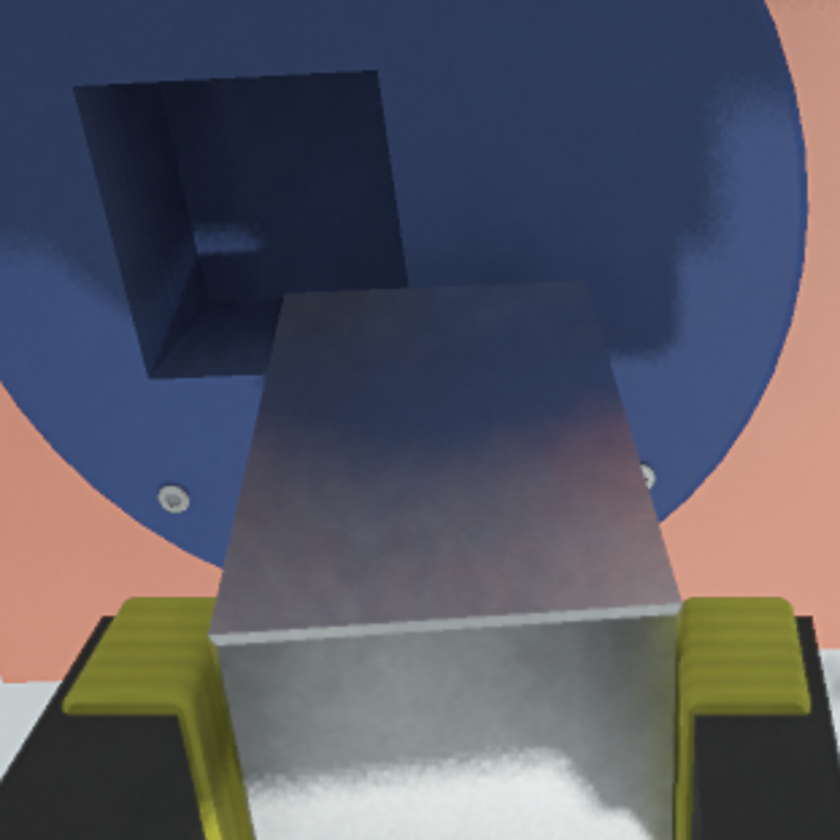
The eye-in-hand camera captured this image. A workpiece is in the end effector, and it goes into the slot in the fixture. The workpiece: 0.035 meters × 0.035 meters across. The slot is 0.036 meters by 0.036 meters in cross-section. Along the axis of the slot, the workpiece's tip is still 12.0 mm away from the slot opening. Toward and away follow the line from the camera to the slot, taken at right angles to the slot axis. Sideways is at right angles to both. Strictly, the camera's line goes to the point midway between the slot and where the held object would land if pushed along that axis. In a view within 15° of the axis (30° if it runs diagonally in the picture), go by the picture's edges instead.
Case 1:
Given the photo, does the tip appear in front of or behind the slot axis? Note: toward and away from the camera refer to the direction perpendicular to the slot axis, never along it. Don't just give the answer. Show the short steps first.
Tip at (448, 423), slot at (255, 234)
Gap along the axis ≈ 12.0 mm
Pushed straight in, it lands at (458, 387)
Its miss has a component of 35.7 px away from the viewer
Scale that way ≈ 7.35 px/mm
Offset = 35.7 / 7.35 = 4.9 mm
So: Behind
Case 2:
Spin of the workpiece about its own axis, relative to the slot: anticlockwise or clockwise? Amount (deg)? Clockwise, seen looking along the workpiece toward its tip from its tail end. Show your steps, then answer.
Across its tip, its midline runs from (310, 431) to (583, 416)
Matched to the slot, that would run from (311, 437) to (583, 410)
So it's rolled about 3° clockwise
So: 3 degrees clockwise
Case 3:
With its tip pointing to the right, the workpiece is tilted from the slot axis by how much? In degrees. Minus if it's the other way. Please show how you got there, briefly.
Tip at (448, 423)
50 mm back along its center line: (458, 638)
If it were straight, that would be at (388, 633)
The difference has a component of 63.3 px to the right
At about 10.5 px/mm, that's 63.3 / 10.5 = 6.0 mm
Its tail end leans asin(6.0 / 50) = 7° that way, so its tip points to the left
So: -7
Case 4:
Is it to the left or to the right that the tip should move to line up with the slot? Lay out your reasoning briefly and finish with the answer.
Tip at (448, 423), slot at (255, 234)
Gap along the axis ≈ 12.0 mm
Pushed straight in, it lands at (458, 387)
Its miss has a component of 249.7 px to the right
Scale that way ≈ 8.18 px/mm
Offset = 249.7 / 8.18 = 30.5 mm
So: Left
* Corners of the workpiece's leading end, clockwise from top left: (290, 296), (580, 283), (586, 535), (328, 551)
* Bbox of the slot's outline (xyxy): [72, 70, 420, 380]
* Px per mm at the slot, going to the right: 8.7
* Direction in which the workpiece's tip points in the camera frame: [-0.13, -0.57, 0.81]
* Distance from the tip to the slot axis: 30.9 mm
